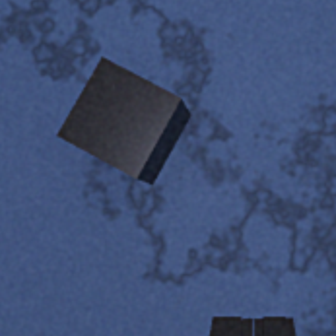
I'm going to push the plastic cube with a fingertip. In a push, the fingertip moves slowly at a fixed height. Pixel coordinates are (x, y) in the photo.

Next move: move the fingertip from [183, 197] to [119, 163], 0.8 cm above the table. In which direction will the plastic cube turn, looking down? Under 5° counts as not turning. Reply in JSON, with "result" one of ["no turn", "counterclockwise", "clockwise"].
{"result": "clockwise"}
